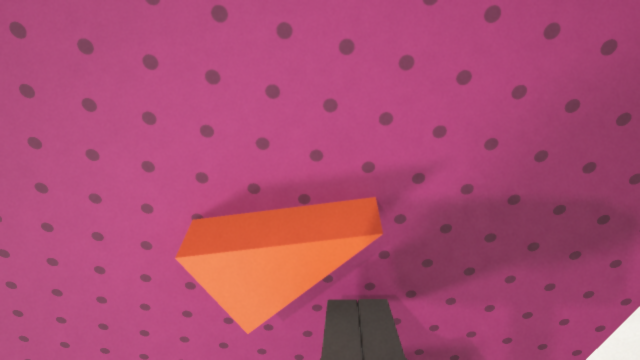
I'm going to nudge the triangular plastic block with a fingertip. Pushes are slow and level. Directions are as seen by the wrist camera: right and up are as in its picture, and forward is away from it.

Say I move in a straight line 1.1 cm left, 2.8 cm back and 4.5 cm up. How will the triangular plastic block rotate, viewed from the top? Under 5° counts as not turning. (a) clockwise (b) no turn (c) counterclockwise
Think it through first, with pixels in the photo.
The push goes from [356, 317] to [324, 182].
In the photo, it goes mostly up.
The center of mass is at [269, 258].
The push's line passes right of the center of mass.
Pushing up, right of the center of mass, turns it counterclockwise.
Answer: c
